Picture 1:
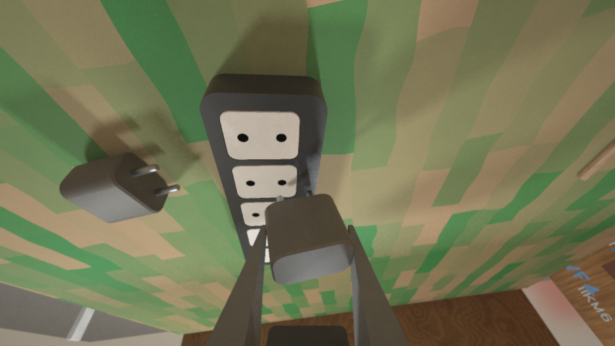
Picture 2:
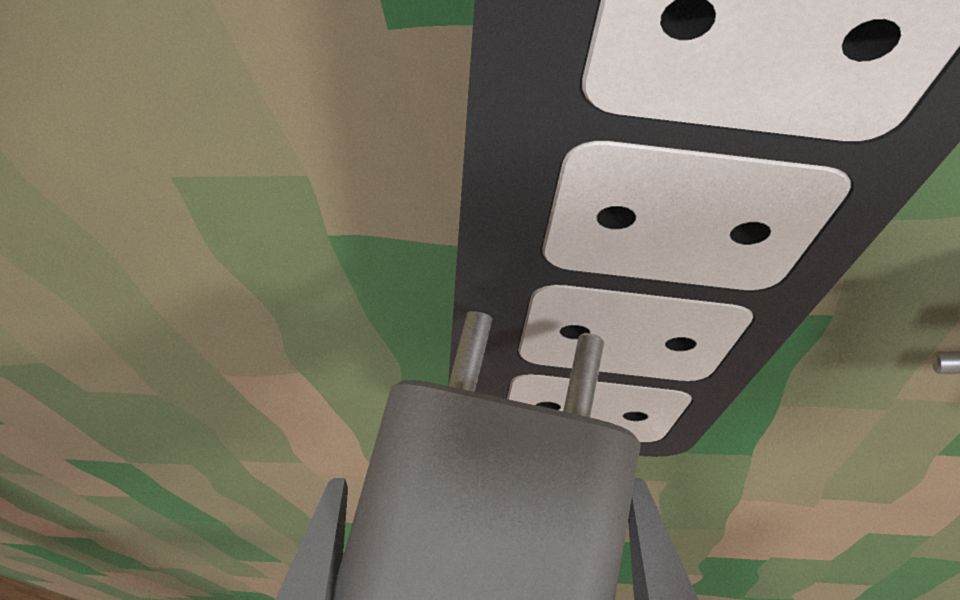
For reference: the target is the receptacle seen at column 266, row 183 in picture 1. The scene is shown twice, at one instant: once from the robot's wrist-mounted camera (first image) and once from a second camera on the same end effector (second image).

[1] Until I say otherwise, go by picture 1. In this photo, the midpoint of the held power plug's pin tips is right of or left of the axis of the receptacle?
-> Right

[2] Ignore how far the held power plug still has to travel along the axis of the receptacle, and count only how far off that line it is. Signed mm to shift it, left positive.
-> 17.3 mm

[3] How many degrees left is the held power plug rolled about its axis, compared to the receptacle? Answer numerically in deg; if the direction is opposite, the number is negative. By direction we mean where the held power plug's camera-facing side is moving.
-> 4.4

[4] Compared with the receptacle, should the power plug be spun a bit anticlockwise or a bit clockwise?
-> clockwise

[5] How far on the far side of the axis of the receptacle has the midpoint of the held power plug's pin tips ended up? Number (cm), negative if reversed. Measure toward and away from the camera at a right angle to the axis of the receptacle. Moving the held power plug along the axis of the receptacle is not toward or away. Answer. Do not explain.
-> 0.75

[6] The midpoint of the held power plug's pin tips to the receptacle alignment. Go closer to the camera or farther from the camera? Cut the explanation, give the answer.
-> Closer

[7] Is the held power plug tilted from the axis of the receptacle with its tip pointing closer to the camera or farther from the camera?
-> Farther

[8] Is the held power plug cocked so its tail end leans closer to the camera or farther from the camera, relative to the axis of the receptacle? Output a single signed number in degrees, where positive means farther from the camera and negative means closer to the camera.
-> -11.0

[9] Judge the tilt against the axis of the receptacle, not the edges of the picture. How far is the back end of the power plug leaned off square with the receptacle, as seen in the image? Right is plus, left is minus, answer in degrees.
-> 7.3°
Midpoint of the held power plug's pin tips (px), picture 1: (294, 194)
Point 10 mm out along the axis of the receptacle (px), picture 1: (265, 195)
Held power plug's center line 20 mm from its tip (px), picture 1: (301, 217)
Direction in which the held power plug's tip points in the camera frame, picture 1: [-0.23, -0.57, 0.79]
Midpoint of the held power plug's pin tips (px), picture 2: (535, 325)
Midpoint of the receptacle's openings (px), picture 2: (627, 338)
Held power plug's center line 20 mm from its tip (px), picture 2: (509, 442)
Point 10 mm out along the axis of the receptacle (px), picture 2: (628, 389)
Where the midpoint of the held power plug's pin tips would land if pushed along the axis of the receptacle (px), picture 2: (536, 306)
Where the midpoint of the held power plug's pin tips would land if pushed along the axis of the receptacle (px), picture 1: (294, 190)
